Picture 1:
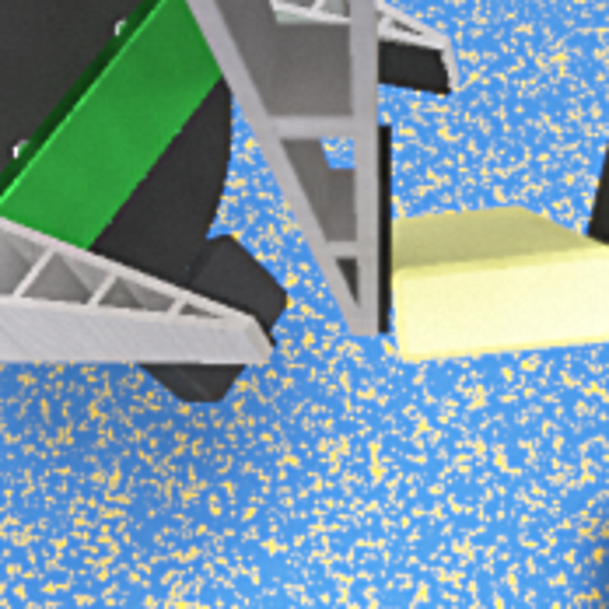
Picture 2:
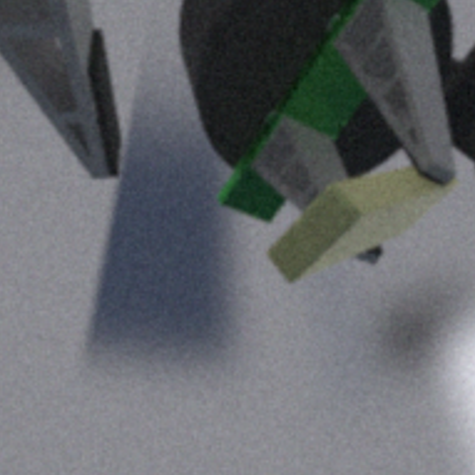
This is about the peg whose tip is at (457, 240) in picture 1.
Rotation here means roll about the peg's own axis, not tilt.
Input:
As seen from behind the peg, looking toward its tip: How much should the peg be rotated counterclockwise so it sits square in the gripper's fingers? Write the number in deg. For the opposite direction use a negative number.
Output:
-6

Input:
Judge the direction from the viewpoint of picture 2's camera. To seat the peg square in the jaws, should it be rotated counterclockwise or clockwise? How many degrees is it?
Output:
counterclockwise, 6°

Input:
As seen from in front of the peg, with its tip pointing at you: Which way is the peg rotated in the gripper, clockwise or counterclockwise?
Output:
clockwise
